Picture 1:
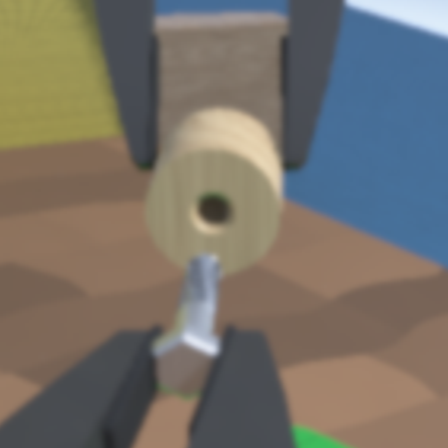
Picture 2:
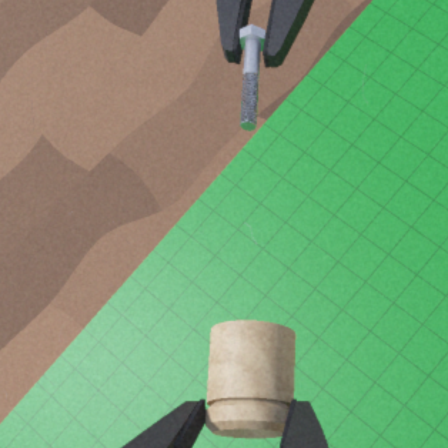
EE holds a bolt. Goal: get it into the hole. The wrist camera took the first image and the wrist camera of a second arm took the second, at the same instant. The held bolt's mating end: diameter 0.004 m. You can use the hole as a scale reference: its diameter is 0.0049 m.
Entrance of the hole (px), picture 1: (213, 212)
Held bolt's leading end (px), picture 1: (203, 269)
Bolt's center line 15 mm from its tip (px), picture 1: (194, 322)
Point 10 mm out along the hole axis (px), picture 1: (209, 235)
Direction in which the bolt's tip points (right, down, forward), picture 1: [-0.11, -0.35, 0.93]
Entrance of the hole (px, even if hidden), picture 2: (253, 333)
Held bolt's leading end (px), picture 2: (248, 126)
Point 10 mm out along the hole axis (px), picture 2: (255, 293)
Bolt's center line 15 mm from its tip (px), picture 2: (251, 73)
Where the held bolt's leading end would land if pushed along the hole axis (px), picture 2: (238, 320)
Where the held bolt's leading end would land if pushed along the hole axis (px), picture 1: (223, 150)
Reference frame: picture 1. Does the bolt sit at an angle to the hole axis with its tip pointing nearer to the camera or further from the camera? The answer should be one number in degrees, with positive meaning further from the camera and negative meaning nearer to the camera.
-1
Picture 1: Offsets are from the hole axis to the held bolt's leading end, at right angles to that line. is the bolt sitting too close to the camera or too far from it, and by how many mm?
too close to the camera, 9.8 mm
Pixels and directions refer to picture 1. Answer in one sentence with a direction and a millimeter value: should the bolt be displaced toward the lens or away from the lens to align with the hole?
It should be displaced 9.8 mm away from the lens.
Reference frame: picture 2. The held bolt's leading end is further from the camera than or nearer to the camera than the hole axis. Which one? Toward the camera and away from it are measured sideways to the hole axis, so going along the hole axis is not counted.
Nearer
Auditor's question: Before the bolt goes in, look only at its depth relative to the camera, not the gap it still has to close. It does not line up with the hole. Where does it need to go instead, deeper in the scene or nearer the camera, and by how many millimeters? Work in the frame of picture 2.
Deeper in the scene, 9.1 mm
